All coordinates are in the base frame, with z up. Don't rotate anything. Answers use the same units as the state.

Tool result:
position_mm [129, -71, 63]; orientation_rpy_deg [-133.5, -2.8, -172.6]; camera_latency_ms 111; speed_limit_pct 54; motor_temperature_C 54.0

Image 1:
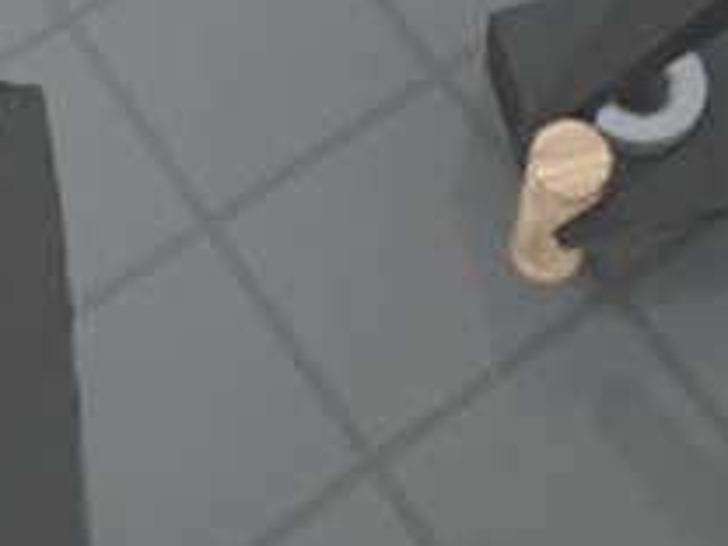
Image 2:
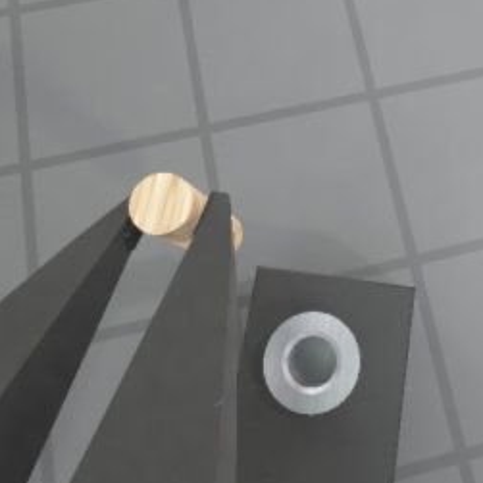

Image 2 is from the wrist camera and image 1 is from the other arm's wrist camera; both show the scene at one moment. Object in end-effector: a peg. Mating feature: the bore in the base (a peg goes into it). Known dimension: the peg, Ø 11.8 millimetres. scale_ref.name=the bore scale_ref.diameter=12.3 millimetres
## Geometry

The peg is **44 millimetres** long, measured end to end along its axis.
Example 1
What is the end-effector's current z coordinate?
63 mm
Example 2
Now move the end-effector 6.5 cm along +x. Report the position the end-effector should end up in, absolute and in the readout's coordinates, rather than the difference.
[194, -71, 63]
